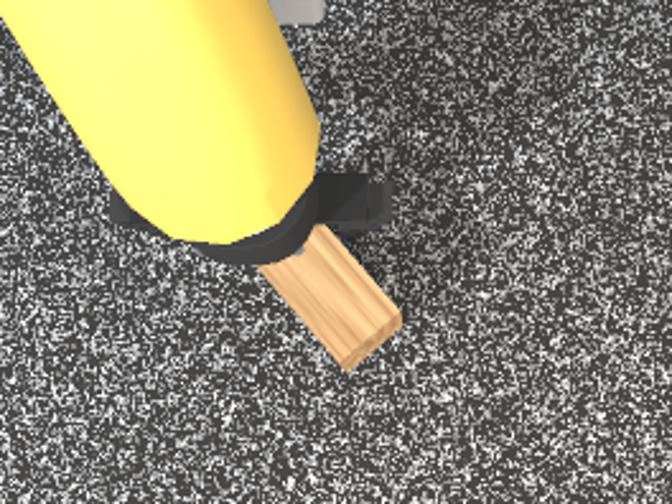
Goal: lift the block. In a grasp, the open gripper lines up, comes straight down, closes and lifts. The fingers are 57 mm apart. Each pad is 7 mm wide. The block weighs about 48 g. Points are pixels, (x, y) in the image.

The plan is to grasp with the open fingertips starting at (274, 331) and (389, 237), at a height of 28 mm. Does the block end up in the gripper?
Yes.
